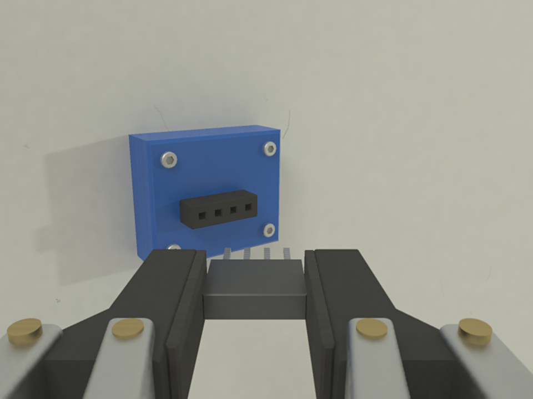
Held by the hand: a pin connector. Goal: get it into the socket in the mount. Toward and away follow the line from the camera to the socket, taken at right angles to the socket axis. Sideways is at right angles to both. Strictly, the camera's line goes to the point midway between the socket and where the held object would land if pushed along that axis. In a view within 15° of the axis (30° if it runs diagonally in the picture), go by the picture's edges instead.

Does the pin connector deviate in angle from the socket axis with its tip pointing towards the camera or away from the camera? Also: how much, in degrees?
28° away
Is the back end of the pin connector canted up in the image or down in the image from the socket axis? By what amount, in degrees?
21° down
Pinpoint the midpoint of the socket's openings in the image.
(226, 211)
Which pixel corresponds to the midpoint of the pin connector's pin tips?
(257, 250)
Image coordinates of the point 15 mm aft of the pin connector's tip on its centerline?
(256, 277)
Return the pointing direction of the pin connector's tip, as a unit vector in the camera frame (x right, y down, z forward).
[0.00, -0.32, 0.95]
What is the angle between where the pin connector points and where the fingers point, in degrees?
0
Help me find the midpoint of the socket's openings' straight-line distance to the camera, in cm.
13.6 cm
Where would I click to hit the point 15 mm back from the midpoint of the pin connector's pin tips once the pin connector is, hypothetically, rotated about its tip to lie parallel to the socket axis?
(292, 270)
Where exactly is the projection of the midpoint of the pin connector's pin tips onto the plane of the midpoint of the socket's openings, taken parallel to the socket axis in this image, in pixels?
(223, 230)
